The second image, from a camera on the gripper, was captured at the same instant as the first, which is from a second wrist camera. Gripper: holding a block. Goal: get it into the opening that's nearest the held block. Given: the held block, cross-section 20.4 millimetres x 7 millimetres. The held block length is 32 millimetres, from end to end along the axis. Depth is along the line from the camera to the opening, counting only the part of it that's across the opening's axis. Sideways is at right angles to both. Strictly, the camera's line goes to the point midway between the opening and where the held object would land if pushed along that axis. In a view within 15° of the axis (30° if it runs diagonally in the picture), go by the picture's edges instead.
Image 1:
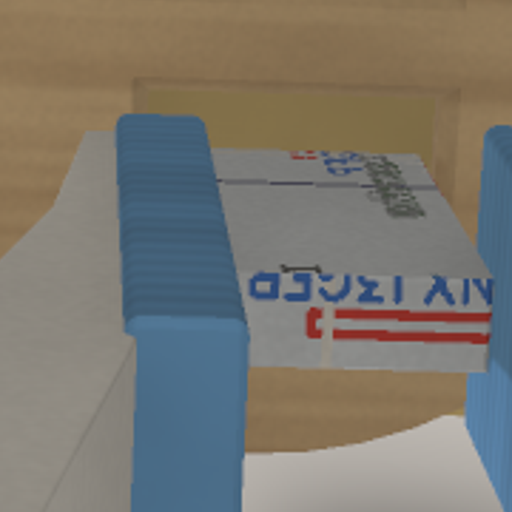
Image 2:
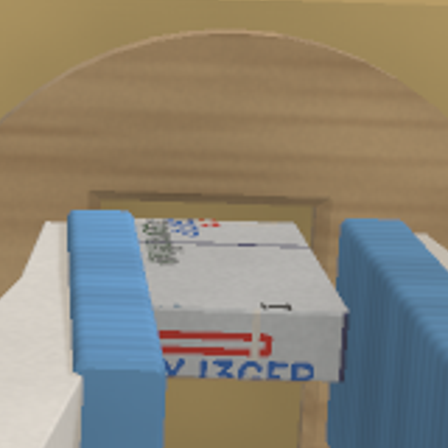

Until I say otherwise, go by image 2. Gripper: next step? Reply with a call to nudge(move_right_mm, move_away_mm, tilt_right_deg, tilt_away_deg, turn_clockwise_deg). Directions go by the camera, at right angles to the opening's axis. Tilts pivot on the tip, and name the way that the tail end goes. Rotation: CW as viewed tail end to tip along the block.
nudge(-0.2, 1.6, 0, 0, 0)
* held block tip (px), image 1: [298, 188]
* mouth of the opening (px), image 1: [292, 166]
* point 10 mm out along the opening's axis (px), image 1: [305, 201]
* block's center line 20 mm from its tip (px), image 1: [327, 267]
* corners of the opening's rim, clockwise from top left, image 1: [149, 93], [443, 103], [434, 238], [144, 229]
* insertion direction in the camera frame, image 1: [0.00, -0.16, 0.99]
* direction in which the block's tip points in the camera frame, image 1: [-0.01, -0.16, 0.99]
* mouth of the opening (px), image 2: [207, 256]
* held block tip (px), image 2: [205, 248]
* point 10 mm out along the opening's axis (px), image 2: [217, 283]
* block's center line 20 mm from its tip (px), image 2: [225, 304]
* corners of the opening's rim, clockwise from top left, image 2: [100, 202], [318, 209], [312, 310], [96, 303]
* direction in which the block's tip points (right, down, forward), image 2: [0.00, -0.16, 0.99]
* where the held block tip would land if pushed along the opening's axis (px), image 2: [204, 244]
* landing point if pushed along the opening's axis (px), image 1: [297, 183]
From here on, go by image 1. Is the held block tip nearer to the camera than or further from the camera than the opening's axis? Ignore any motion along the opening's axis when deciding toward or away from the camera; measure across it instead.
further
